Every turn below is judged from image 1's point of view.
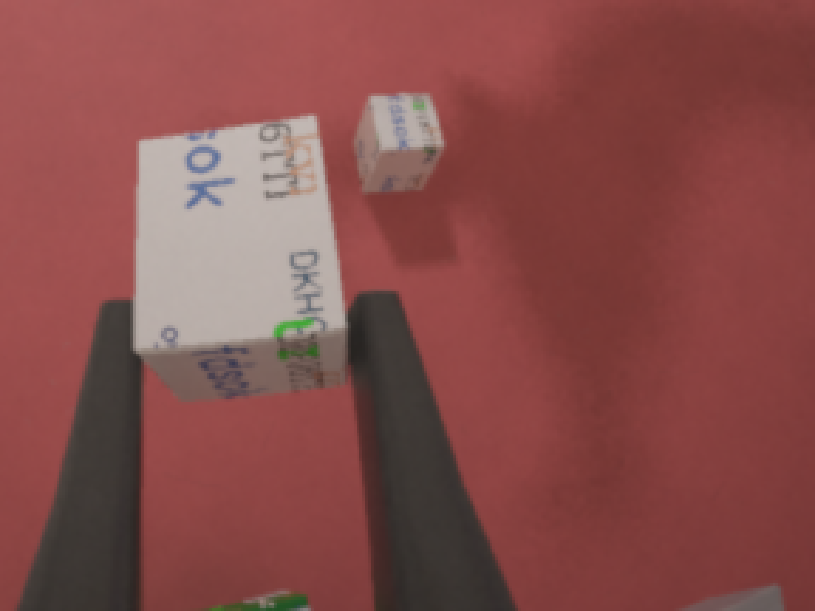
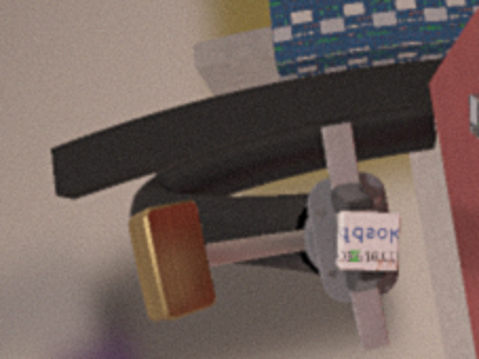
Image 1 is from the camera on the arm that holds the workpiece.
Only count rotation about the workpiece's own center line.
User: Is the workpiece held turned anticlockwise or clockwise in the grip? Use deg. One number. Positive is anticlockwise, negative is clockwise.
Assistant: 13.0
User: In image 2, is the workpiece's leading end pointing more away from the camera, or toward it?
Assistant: toward
